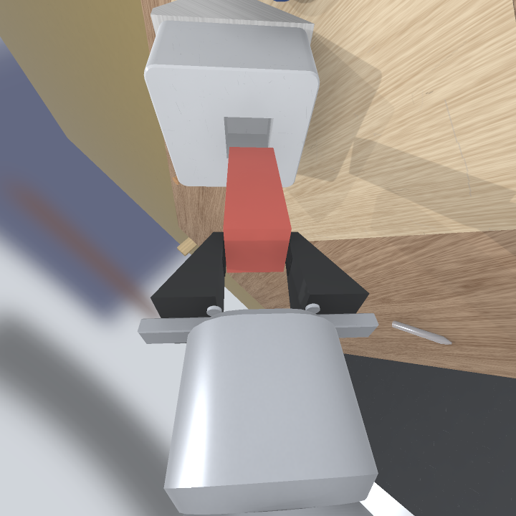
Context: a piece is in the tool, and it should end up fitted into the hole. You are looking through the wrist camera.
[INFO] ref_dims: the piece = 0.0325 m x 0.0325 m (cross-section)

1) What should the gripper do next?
Tilt the piece's back end 15.9 degrees farther from the camera, pivoting on its tip. Shift the piece 5.7 mm closer to the camera. Then guide it straight in.
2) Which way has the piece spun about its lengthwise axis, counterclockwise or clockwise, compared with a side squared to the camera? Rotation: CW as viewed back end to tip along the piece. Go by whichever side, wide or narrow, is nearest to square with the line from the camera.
clockwise
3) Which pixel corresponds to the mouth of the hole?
[248, 139]
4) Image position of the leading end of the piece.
[251, 168]
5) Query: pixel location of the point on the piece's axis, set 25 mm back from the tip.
[252, 185]
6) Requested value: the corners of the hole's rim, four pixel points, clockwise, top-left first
[223, 116], [273, 118], [268, 159], [227, 158]
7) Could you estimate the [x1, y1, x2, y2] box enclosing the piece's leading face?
[229, 146, 273, 187]
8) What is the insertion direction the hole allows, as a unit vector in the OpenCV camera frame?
[-0.04, -0.89, 0.45]
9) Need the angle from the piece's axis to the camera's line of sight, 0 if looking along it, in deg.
26.7
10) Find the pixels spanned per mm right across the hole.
1.2
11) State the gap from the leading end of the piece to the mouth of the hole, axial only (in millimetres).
25.9
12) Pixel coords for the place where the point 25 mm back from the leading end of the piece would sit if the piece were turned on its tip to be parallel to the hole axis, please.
[251, 192]
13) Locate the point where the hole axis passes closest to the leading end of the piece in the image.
[249, 162]
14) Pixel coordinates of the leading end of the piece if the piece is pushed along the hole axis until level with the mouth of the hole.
[250, 145]
